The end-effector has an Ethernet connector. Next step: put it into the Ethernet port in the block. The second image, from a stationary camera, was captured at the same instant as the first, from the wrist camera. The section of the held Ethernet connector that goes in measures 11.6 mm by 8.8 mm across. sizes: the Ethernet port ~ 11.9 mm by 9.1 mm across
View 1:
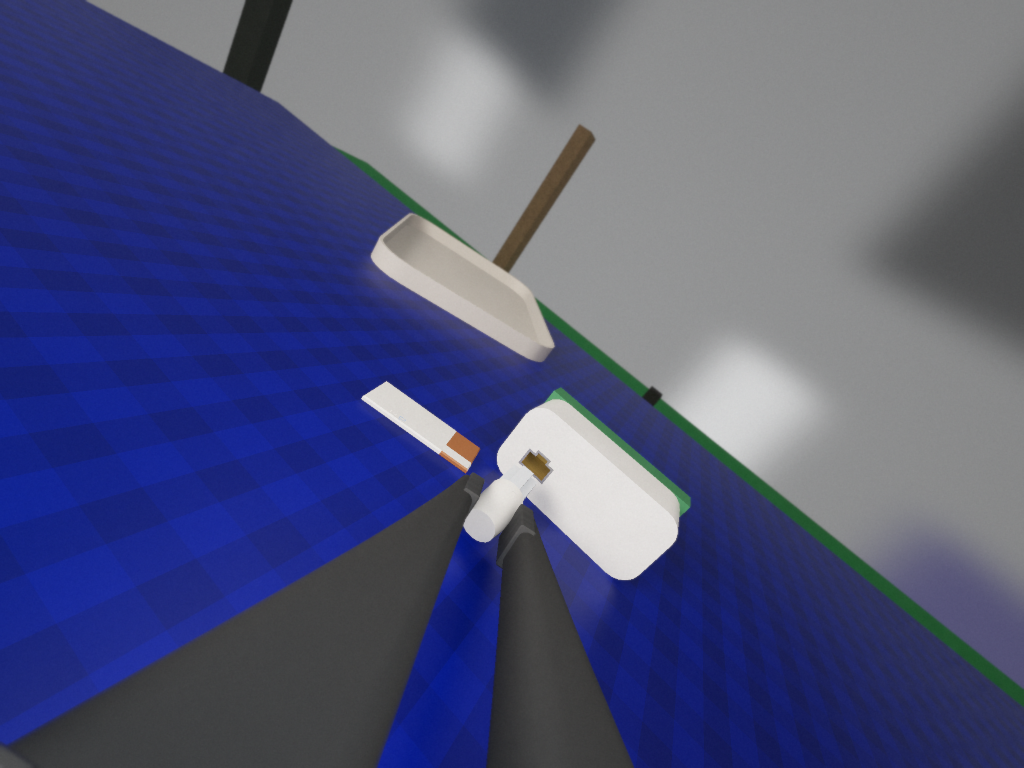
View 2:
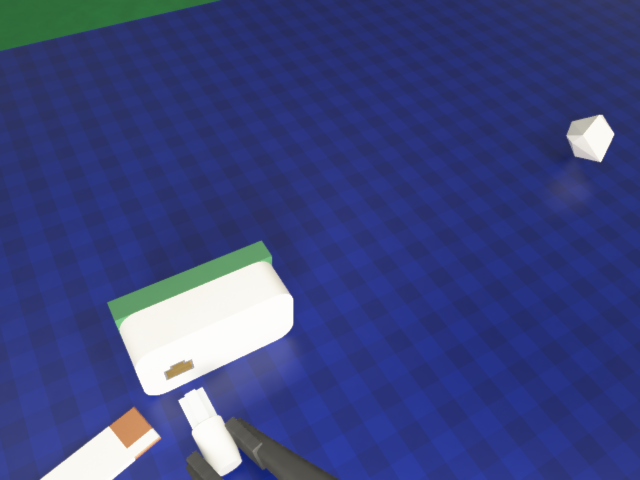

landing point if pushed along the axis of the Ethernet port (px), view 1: (534, 467)
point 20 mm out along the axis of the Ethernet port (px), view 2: (195, 405)
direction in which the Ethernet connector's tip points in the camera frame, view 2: [-0.54, -0.70, 0.46]
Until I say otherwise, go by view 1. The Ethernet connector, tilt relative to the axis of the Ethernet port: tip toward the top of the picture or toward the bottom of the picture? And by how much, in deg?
6 degrees up
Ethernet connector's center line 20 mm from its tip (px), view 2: (211, 434)
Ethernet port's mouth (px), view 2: (179, 369)
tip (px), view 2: (191, 396)
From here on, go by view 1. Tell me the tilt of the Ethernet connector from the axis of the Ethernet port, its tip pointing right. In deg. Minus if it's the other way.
1
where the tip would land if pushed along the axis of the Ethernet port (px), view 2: (179, 370)
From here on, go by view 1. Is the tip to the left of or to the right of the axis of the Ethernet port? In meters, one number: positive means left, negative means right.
0.0005
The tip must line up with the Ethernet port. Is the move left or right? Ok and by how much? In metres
0.0005 m right
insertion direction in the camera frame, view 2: [-0.51, -0.67, 0.55]
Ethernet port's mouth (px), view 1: (535, 466)
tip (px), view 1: (522, 478)
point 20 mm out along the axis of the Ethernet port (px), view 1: (518, 481)
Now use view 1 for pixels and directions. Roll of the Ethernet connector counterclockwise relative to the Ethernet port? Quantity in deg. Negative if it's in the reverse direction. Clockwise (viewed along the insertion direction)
3
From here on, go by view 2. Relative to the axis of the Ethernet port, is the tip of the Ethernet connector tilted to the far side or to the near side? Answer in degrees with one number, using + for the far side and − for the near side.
-5
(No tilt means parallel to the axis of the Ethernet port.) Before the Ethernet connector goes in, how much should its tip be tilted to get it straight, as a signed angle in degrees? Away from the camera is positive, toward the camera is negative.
+5°
